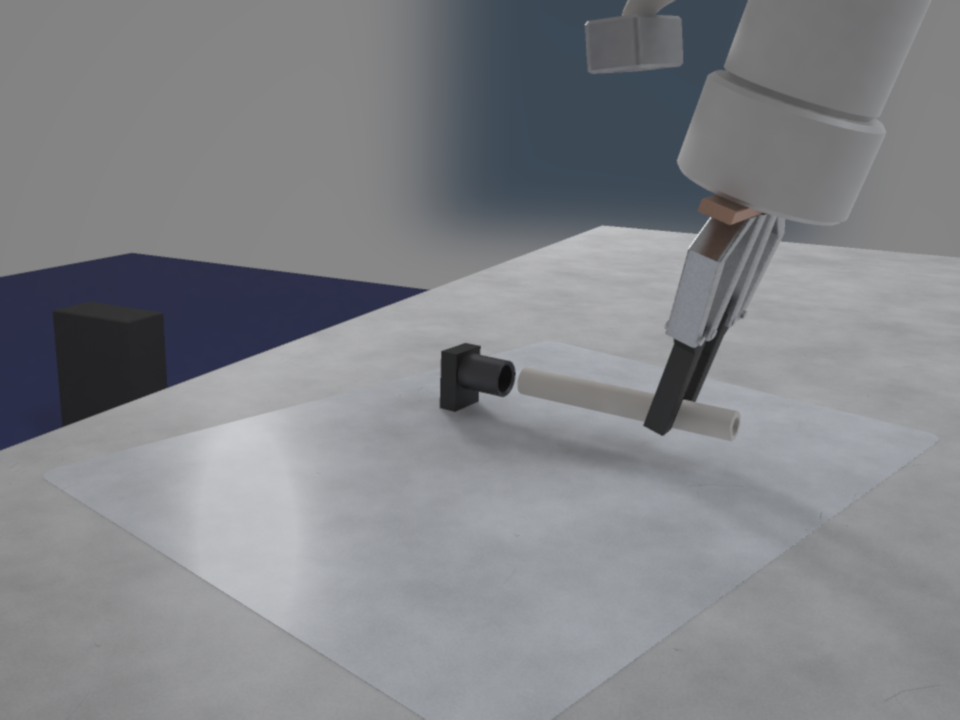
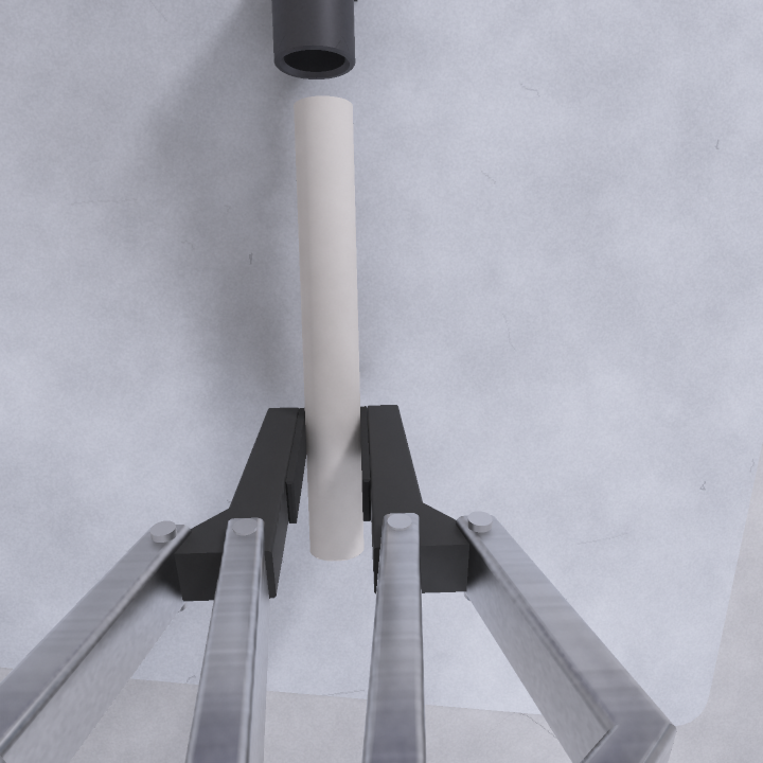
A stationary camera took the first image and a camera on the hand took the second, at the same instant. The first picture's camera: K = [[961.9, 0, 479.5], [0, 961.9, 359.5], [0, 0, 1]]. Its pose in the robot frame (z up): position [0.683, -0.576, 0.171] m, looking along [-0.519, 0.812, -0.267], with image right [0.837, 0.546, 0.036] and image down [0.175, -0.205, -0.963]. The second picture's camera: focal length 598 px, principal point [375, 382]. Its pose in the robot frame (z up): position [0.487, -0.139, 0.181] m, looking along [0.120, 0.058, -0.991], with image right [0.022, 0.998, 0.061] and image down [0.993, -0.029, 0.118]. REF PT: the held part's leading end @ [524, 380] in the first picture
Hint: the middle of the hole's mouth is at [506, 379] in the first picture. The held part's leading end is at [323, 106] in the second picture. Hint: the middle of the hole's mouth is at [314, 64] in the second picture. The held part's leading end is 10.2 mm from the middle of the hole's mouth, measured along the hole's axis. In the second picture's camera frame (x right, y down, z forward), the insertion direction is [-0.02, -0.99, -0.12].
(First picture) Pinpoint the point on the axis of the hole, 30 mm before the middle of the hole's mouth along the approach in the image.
[554, 389]
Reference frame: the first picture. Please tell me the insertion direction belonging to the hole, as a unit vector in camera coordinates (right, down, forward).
[-0.84, -0.18, 0.52]
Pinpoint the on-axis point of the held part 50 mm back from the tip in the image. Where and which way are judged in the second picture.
[329, 305]
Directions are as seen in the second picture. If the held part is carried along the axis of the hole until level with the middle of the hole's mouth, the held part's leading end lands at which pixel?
[321, 63]
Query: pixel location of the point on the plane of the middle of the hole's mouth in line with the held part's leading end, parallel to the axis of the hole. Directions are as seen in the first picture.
[508, 377]
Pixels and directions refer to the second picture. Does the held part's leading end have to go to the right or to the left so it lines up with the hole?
Left
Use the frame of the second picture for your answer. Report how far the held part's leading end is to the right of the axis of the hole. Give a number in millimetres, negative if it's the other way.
1.8
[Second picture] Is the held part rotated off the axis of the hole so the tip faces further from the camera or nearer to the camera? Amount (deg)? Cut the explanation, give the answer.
0.0 deg
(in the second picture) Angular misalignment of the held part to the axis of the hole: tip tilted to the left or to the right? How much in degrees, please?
0.0 deg
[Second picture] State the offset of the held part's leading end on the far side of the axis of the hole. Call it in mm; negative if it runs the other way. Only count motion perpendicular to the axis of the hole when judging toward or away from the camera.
-0.7
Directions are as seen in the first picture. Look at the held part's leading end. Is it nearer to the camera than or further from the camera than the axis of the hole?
Further
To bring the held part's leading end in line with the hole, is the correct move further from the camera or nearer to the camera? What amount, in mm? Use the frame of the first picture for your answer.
Nearer, 1.5 mm
